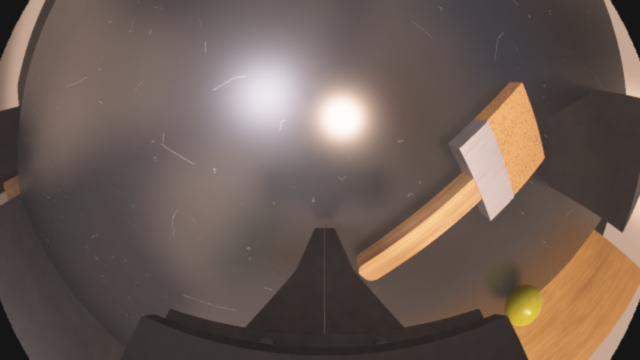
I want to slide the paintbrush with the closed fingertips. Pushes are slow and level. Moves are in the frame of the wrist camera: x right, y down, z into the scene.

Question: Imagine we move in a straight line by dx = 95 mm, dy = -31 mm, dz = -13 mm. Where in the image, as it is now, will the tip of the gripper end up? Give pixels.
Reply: [478, 176]

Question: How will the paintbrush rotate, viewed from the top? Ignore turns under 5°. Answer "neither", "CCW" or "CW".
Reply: neither
